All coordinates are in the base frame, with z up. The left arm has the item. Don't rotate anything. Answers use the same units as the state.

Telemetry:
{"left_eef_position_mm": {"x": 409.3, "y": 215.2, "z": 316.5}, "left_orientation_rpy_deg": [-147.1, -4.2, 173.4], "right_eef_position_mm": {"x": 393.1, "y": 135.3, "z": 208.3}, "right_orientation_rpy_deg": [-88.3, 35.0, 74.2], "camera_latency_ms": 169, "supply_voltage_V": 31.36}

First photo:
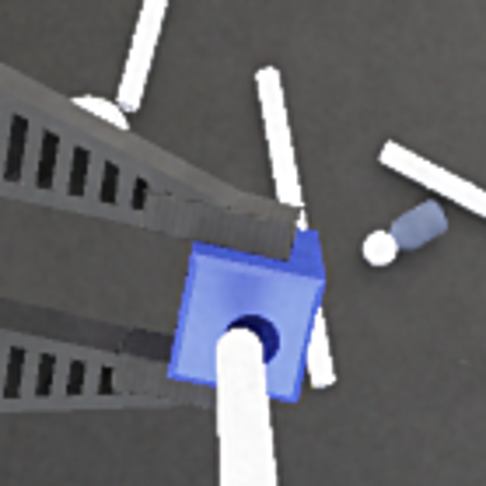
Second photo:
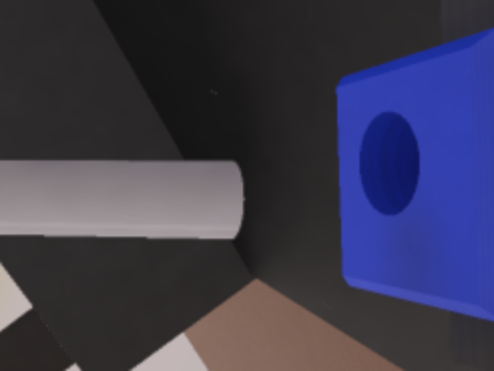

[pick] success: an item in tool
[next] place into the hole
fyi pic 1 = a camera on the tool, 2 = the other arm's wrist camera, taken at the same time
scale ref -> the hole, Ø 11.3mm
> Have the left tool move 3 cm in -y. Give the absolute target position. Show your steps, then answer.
Now at {"x": 409.3, "y": 215.2, "z": 316.5}
Move by {"x": 0.0, "y": -30.0, "z": 0.0}
x: 409.3 + 0.0 = 409.3
y: 215.2 - 30.0 = 185.2
z: 316.5 + 0.0 = 316.5
Final answer: {"x": 409.3, "y": 185.2, "z": 316.5}
